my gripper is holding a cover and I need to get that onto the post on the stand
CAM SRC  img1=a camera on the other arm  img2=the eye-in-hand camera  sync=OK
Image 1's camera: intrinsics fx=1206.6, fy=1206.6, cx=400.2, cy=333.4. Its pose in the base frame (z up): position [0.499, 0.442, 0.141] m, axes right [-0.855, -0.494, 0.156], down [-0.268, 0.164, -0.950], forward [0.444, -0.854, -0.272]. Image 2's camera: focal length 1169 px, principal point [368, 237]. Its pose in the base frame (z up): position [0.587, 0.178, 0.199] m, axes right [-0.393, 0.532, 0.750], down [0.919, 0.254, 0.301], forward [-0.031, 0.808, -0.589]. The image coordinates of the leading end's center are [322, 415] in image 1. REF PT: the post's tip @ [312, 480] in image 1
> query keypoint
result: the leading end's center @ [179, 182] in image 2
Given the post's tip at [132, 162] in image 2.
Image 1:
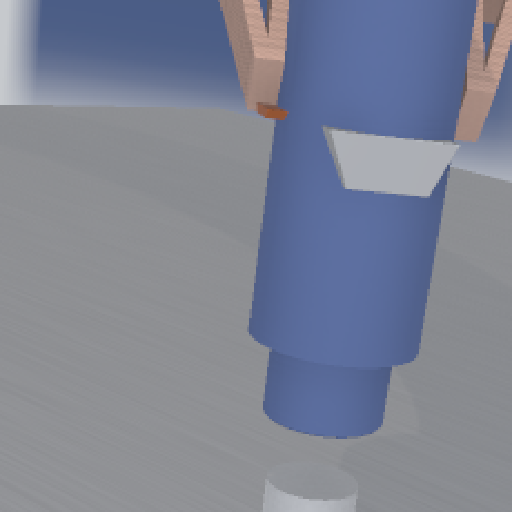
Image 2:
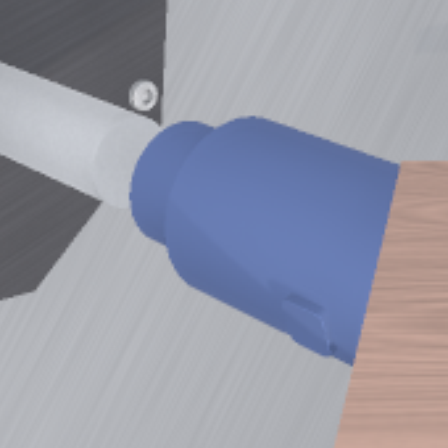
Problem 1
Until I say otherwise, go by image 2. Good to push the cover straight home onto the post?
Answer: Yes. It's lined up and straight, so slide it straight on.
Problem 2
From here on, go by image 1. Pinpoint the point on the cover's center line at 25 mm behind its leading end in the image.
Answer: [346, 253]
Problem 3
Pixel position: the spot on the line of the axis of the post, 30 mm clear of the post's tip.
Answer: [341, 290]
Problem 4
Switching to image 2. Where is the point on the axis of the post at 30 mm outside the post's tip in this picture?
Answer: [275, 222]
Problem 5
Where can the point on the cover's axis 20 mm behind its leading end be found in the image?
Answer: [278, 223]
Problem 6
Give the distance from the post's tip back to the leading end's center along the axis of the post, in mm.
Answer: 10.6
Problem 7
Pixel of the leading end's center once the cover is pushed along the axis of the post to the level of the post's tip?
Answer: [132, 162]
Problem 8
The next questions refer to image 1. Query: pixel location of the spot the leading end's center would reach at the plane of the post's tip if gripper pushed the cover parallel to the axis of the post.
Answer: [312, 480]
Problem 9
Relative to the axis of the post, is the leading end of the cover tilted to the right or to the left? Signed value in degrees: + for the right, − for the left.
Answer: 0.0
